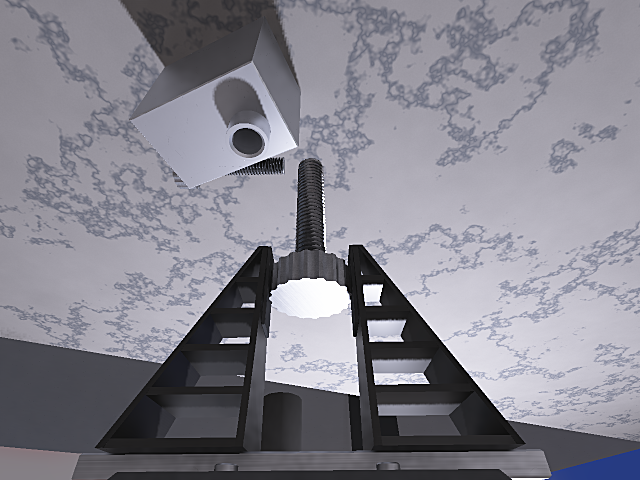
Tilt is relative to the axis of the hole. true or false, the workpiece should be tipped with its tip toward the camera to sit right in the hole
false

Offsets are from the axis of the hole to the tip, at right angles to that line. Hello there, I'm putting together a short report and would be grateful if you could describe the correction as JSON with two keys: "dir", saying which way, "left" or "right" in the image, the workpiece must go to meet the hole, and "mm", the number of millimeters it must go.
{"dir": "left", "mm": 29.8}

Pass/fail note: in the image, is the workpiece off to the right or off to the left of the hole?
Off to the right

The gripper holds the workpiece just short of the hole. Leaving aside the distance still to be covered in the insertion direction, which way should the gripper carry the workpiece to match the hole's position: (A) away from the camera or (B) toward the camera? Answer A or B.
B

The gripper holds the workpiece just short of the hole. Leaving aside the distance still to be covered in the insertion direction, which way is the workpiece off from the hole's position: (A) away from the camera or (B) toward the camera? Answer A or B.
A
